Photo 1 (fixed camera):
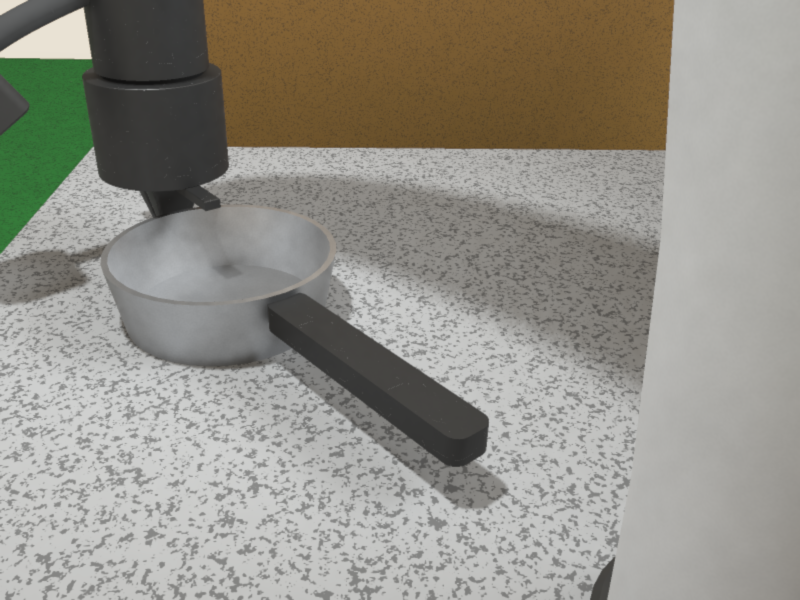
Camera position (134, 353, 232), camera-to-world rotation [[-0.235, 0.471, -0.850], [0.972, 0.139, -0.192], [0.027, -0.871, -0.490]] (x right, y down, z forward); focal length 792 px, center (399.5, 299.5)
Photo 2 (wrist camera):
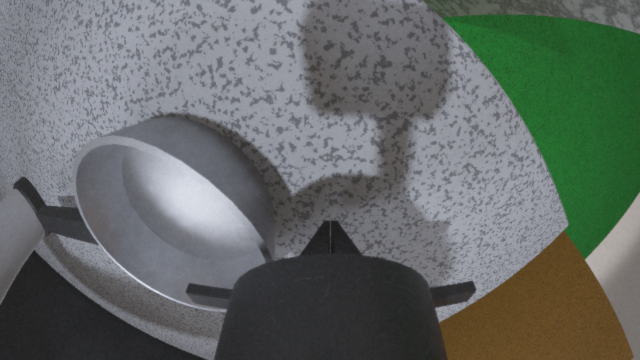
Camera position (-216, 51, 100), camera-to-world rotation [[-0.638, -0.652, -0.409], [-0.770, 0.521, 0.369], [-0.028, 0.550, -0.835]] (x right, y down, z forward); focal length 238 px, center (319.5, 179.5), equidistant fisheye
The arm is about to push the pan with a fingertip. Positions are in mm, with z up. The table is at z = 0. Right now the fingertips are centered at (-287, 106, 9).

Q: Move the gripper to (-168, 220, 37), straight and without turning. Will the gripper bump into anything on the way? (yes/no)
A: yes

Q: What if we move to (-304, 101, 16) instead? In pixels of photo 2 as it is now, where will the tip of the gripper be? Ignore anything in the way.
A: (356, 248)

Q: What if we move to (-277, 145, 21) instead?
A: (263, 260)

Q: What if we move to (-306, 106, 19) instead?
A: (351, 257)

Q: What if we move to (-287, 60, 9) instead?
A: (405, 180)
